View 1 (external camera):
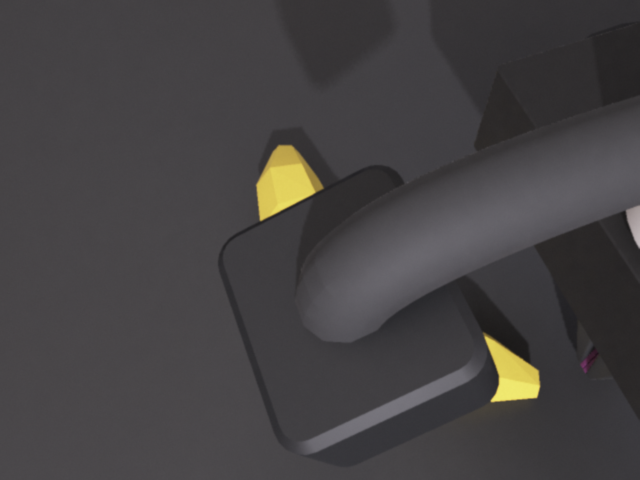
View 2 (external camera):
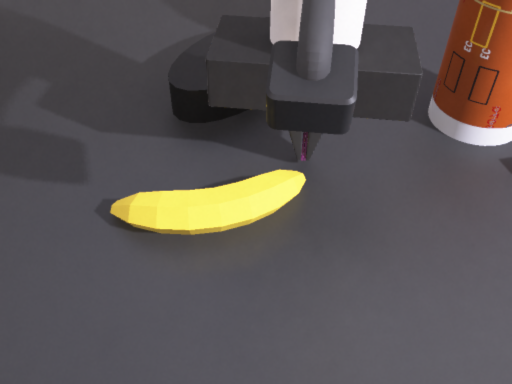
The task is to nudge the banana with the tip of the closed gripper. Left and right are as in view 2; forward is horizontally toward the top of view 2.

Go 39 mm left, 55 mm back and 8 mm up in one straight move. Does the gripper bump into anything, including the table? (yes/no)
yes
